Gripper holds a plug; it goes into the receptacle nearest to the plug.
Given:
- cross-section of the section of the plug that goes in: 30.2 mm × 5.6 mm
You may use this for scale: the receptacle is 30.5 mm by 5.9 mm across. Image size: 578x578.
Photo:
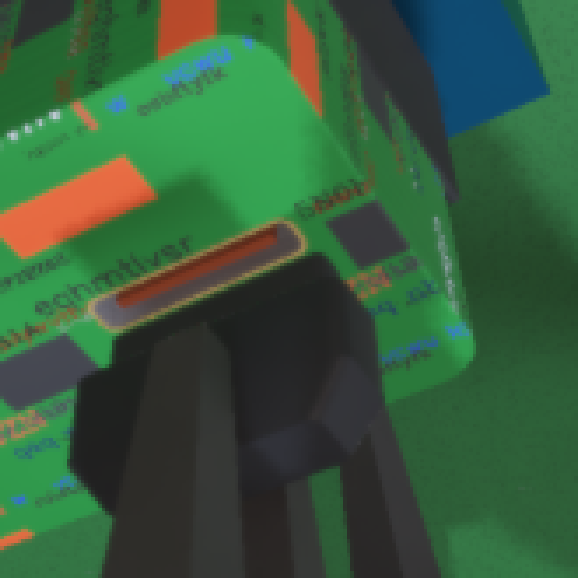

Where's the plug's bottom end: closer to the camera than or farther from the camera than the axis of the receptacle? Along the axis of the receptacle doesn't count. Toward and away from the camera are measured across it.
Closer

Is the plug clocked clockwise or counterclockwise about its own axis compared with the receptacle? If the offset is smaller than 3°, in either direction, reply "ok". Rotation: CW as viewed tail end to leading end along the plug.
ok

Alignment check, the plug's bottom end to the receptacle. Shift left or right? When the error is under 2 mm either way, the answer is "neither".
Left
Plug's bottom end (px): (223, 307)
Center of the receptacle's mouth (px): (194, 277)
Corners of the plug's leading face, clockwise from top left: (107, 337), (321, 247), (343, 276), (132, 363)
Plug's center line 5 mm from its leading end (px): (223, 338)
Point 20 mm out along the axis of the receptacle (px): (191, 395)
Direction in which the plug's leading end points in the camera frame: [-0.01, -0.62, 0.79]

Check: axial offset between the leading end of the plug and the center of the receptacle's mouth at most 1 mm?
No
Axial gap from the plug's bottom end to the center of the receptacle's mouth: 12 mm
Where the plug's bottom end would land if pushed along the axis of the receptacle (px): (223, 242)
